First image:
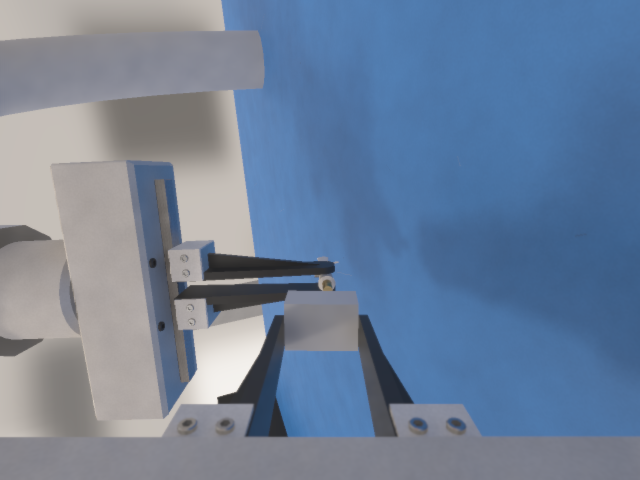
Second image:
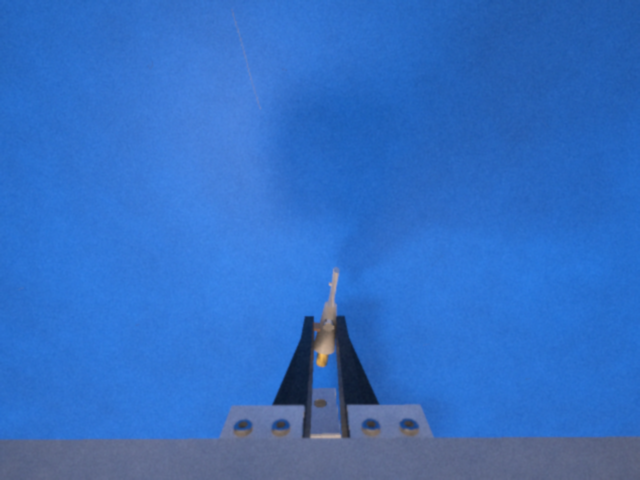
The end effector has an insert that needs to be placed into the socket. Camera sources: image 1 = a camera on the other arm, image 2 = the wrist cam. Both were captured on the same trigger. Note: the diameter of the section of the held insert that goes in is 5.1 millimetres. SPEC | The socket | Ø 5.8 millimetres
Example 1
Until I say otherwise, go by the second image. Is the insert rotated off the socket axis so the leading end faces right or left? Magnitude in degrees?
9° left
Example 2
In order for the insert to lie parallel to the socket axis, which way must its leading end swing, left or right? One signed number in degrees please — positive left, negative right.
-9
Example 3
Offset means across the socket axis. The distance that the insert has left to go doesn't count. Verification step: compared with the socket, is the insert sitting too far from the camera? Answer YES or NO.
NO
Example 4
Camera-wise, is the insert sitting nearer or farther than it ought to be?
nearer
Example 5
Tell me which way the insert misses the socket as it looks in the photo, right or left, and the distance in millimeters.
Right, 0.7 millimeters
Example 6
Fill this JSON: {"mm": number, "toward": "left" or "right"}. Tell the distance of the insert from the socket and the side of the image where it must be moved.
{"mm": 0.7, "toward": "left"}
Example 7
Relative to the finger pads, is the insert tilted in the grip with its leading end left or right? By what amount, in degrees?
9° left
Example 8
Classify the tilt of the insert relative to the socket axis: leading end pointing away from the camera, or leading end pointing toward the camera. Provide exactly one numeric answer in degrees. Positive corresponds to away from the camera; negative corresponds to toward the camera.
4
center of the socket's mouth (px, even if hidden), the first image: (330, 305)
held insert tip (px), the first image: (327, 290)
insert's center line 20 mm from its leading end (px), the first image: (325, 273)
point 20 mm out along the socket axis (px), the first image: (329, 291)
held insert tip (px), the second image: (321, 363)
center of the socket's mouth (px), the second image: (320, 403)
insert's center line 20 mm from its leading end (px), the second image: (328, 321)
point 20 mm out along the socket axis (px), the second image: (319, 361)
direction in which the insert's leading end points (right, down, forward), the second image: [-0.14, 0.96, 0.25]
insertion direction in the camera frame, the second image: [0.01, 0.98, 0.19]
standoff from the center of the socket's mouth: 19.6 mm
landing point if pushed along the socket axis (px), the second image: (321, 404)
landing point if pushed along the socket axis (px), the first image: (327, 304)
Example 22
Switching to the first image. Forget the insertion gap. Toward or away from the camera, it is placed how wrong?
Too much toward the camera
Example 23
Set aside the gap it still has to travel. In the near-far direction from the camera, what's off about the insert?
It's too near the camera.
